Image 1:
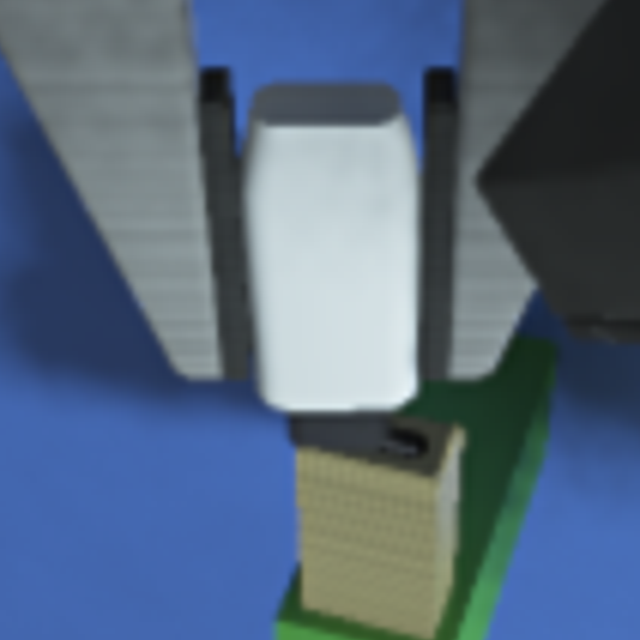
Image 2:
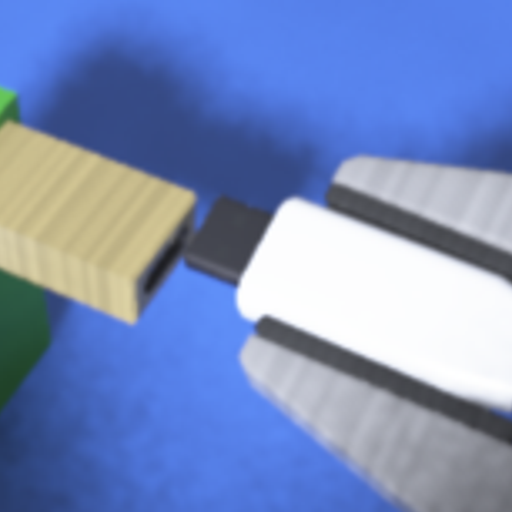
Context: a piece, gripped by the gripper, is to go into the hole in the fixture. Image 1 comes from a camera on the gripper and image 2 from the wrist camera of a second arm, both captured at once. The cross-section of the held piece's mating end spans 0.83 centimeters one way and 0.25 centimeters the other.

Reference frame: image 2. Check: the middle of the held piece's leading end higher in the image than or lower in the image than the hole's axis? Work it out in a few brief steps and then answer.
Tip at (202, 230), hole at (166, 259)
Gap along the axis ≈ 2.7 mm
Pushed straight in, it lands at (177, 220)
Its miss has a component of 40.8 px up in the image
Scale that way ≈ 10.18 px/mm
Offset = 40.8 / 10.18 = 4.0 mm
Answer: Higher
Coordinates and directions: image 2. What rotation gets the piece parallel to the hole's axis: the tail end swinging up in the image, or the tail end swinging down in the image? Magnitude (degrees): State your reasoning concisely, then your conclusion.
Tip at (202, 230)
30 mm back along its center line: (488, 343)
If it were straight, that would be at (487, 349)
The difference has a component of 5.2 px up in the image
At about 10.81 px/mm, that's 5.2 / 10.81 = 0.5 mm
Its tail end leans asin(0.5 / 30) = 1° that way, so its tip points down in the image
Answer: Down, 1 deg
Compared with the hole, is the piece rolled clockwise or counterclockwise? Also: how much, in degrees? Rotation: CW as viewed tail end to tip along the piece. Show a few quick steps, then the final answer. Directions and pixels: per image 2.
Across its tip, its midline runs from (183, 265) to (221, 195)
Matched to the hole, that would run from (181, 258) to (222, 202)
So it's rolled about 17° counterclockwise
Answer: Counterclockwise, 17 deg
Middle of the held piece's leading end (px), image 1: (338, 439)
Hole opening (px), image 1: (378, 436)
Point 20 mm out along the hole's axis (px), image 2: (349, 336)
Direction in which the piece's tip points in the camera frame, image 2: [-0.88, -0.39, 0.27]
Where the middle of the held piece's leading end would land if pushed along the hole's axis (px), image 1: (339, 461)
